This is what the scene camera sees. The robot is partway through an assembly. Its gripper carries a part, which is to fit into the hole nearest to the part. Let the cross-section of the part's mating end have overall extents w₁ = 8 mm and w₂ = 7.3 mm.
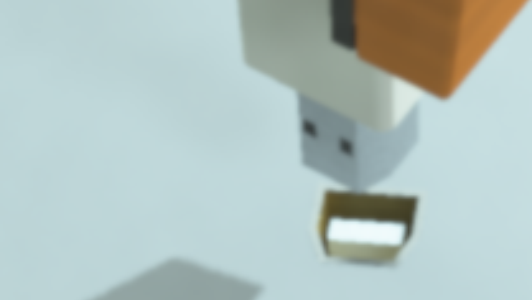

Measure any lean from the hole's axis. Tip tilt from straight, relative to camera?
5° away from the camera.

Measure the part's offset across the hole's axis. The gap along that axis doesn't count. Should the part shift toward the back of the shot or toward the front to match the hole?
Toward the front

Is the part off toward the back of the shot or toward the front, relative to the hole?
Toward the back

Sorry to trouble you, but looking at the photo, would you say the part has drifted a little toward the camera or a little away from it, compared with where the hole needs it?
away

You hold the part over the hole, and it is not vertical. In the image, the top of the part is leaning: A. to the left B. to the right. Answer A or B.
B

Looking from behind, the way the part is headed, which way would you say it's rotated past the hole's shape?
Clockwise.

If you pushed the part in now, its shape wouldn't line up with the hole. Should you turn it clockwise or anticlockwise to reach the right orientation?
Turn it anticlockwise.
